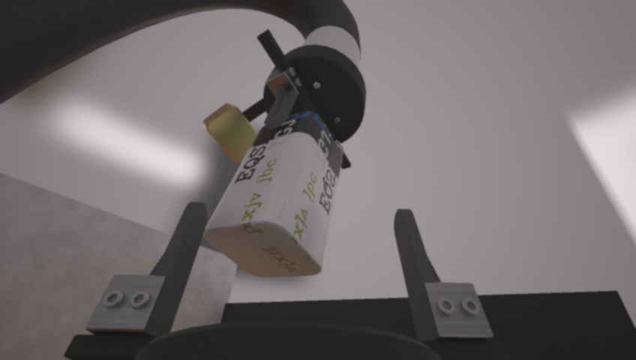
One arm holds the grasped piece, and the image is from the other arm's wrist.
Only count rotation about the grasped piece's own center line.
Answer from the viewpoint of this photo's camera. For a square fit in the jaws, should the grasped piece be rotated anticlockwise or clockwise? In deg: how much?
anticlockwise, 3°
